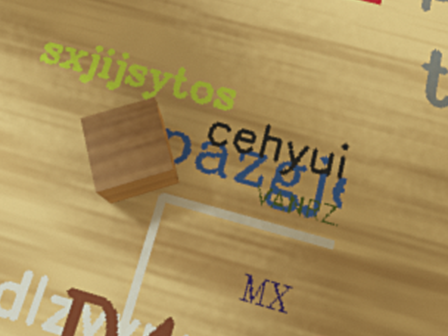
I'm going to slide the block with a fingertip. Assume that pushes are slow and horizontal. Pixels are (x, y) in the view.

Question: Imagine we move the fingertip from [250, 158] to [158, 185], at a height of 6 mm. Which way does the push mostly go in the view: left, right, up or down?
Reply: left

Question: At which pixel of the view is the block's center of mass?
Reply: [132, 151]

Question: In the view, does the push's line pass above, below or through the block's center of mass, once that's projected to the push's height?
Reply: Below it

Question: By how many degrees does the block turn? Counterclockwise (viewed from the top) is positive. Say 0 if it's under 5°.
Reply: -47
